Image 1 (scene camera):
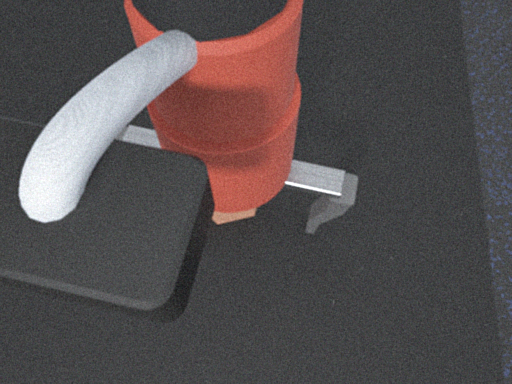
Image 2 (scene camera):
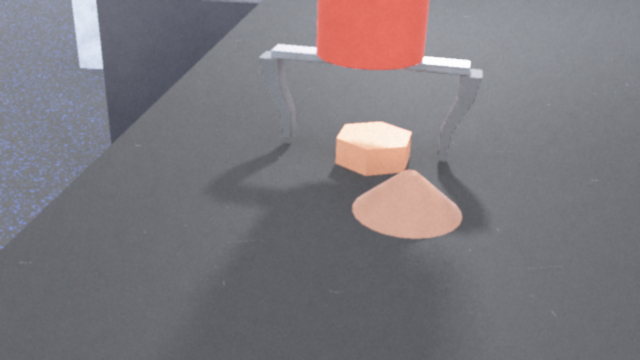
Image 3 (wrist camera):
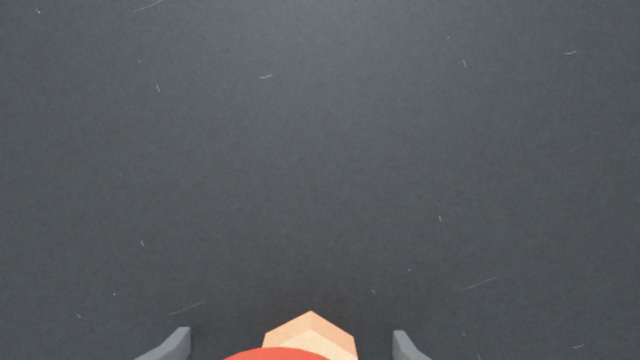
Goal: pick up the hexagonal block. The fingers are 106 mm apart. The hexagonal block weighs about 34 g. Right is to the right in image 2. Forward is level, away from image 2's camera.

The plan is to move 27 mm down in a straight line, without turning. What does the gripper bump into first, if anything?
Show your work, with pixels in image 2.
Path of the gripper's tip: [364, 142] to [362, 176]
Height above the table: 7 mm to -20 mm
After 9 mm, a finger hits the table at [438, 157].
Answer: The table
